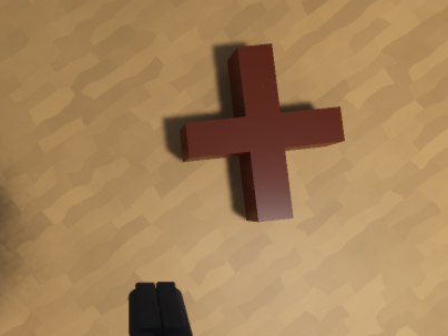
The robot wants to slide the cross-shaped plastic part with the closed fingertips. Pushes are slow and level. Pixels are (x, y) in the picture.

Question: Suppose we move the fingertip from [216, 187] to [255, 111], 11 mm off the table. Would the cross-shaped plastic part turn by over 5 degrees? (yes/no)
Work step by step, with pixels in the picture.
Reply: In the picture, it goes mostly up.
The center of mass is at [258, 135].
The push's line passes left of the center of mass.
Pushing up, left of the center of mass, turns it clockwise.
Answer: yes
